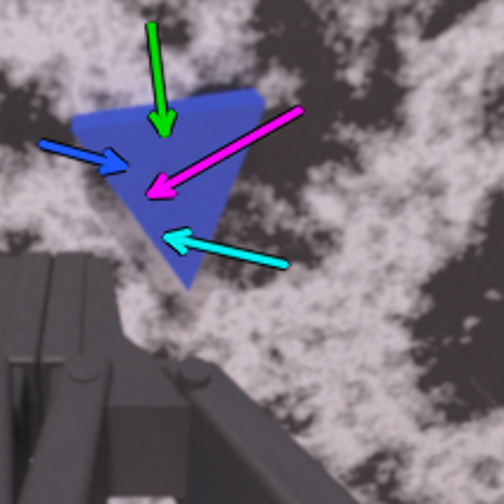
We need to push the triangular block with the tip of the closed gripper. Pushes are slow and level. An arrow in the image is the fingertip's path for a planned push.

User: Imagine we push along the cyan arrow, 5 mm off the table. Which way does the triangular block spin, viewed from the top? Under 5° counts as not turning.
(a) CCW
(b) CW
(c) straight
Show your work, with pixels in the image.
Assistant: The push goes from (284, 264) to (167, 237).
In the image, it goes mostly left.
The center of mass is at (172, 170). Projected to the push's height, it's at (171, 166).
The push's line passes below the center of mass.
Pushing left, below the center of mass, turns it clockwise.
Answer: b
